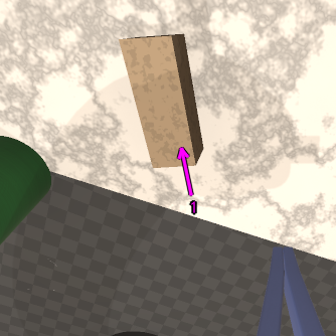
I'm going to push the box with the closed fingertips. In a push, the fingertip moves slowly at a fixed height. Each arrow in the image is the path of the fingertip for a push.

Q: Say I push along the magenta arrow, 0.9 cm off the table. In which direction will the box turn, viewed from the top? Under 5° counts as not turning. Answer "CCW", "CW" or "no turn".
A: no turn

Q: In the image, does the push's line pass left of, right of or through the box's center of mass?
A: Through it

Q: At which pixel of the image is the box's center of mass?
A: (168, 102)

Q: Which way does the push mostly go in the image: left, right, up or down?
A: up

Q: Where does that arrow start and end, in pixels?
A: From (191, 194) to (181, 149)
